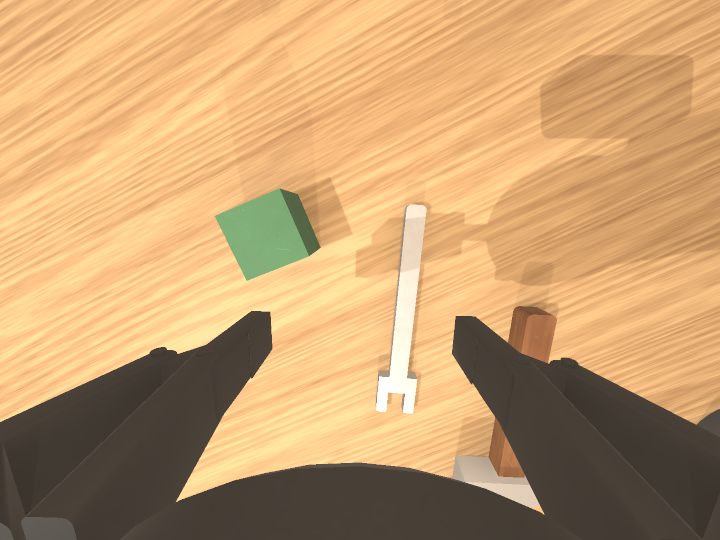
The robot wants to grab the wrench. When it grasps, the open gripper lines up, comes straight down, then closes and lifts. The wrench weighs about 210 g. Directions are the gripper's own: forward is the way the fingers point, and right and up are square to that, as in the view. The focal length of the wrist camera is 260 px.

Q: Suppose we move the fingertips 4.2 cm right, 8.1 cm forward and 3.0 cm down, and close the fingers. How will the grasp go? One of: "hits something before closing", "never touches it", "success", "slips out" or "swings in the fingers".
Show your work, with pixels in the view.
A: Open fingertips: (356, 323) and (468, 326)
Their height above the table: 0.5 cm
Way in: clear.
The fingers overlap it by 0.3 cm from their tips.
Width at the pads: 1.5 cm
Once gripped, the pads press on it head-on.
Weight: about 210 g
Center of mass: (402, 324), 0.1 cm horizontally from the middle of where it's gripped
The pads can hold that.
Answer: success
